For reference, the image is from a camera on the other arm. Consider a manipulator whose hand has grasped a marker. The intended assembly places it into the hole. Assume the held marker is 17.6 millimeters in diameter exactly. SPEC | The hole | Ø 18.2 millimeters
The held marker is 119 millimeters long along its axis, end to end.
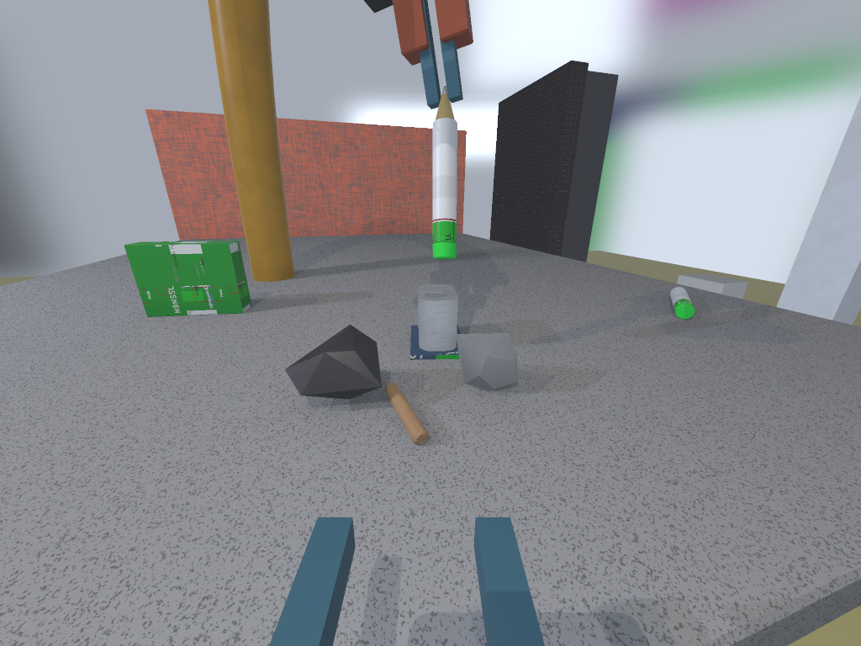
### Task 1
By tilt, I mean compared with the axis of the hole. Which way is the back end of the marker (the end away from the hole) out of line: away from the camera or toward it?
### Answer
Away from the camera

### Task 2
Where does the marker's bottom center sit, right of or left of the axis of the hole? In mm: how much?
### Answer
6.3 mm right

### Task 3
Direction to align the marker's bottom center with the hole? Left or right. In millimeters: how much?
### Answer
6.3 mm left

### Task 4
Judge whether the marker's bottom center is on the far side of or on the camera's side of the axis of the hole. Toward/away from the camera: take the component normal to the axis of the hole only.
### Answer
Camera's side

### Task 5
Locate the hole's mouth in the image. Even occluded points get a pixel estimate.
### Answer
[436, 294]

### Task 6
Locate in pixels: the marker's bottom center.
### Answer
[444, 258]

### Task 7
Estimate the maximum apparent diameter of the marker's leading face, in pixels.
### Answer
21

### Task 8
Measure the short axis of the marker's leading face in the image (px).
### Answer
2

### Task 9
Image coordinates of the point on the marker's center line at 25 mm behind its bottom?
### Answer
[444, 224]

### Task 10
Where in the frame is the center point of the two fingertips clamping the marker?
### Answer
[445, 102]

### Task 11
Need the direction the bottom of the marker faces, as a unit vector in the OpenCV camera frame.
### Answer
[0.00, 0.99, 0.12]

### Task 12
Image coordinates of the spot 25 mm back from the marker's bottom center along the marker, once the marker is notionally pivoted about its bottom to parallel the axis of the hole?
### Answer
[445, 223]

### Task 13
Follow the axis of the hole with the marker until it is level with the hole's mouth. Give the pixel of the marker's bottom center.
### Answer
[443, 302]

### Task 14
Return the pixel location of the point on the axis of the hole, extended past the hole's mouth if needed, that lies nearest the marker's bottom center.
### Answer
[436, 254]
